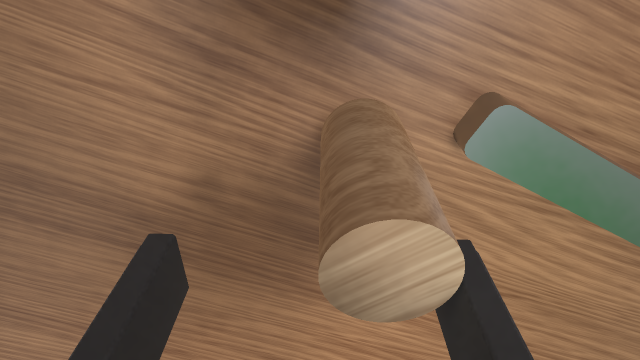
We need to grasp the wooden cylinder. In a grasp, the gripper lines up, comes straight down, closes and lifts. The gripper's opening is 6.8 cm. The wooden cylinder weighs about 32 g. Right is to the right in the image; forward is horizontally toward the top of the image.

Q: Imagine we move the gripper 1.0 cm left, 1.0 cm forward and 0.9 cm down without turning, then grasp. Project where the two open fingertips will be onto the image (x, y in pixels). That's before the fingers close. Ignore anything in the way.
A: [151, 211] and [396, 216]

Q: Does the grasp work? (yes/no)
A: no

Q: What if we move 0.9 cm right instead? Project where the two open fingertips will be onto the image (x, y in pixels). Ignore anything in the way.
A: [214, 261] and [467, 266]

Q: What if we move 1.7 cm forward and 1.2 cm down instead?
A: [185, 186] and [434, 191]
